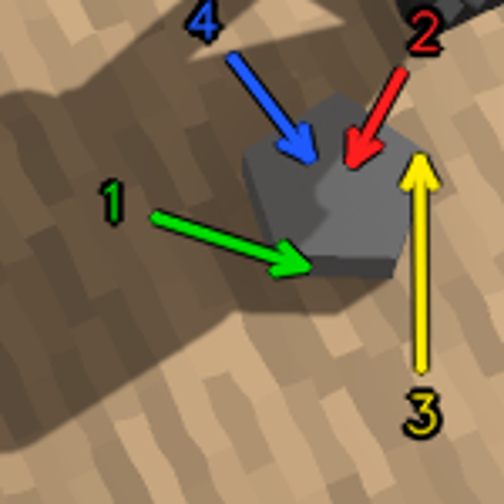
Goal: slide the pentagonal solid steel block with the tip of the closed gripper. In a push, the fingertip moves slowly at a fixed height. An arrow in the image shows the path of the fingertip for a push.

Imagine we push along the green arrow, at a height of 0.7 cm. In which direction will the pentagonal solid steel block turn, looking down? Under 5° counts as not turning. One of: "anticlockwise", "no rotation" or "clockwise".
anticlockwise
